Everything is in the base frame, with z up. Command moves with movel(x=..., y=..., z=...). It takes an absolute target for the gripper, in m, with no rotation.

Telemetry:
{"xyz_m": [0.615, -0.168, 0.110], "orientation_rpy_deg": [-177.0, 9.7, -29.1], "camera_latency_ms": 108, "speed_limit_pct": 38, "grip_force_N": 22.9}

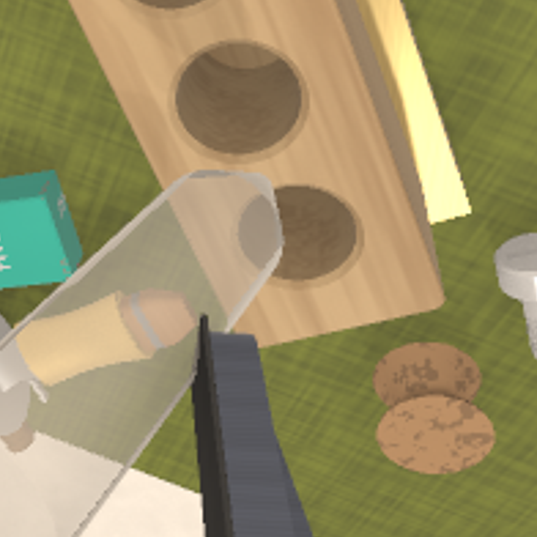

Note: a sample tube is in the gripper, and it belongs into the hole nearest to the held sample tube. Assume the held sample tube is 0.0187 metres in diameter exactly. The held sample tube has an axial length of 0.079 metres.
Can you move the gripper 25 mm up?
movel(x=0.615, y=-0.168, z=0.135)
